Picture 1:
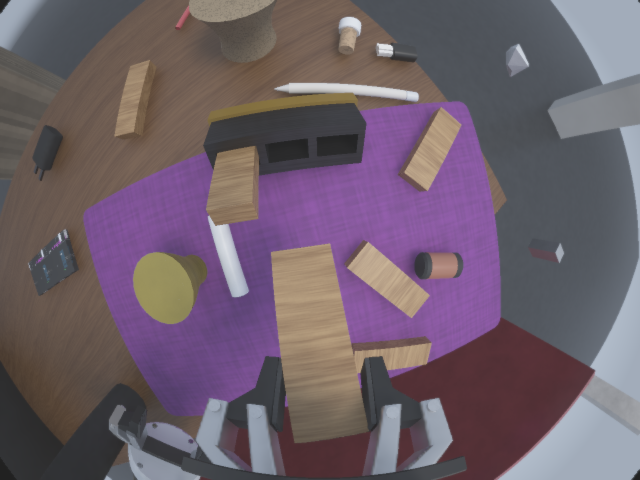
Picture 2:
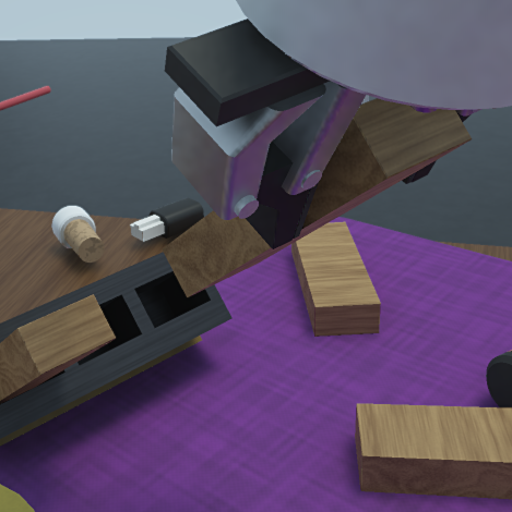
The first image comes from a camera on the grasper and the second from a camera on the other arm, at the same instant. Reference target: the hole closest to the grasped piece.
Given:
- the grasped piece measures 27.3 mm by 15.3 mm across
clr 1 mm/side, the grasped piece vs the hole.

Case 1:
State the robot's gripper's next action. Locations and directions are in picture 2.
It's lined up and straight, so push it straight in.
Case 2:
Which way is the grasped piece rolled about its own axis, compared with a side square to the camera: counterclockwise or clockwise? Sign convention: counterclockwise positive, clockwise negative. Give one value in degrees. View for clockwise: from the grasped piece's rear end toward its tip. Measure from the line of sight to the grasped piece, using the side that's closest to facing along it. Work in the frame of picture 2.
-7
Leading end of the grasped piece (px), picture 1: [301, 255]
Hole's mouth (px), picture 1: [287, 150]
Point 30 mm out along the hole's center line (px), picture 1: [290, 179]
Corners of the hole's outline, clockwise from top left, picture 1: [264, 144], [307, 138], [309, 157], [268, 163]
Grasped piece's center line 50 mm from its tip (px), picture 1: [318, 360]
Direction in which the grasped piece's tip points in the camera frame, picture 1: [-0.17, -0.83, 0.54]
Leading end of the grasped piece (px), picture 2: [210, 256]
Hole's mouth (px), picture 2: [101, 329]
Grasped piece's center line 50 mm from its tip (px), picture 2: [315, 188]
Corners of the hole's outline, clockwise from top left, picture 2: [58, 323], [121, 294], [142, 334], [79, 365]
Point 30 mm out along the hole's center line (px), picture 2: [133, 307]
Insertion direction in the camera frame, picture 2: [-0.39, 0.31, 0.86]
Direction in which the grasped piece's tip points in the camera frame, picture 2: [-0.39, 0.31, 0.87]
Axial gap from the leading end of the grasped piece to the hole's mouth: 83.4 mm
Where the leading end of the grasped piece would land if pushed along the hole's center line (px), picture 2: [102, 327]
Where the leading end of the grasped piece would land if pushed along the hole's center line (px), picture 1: [288, 150]
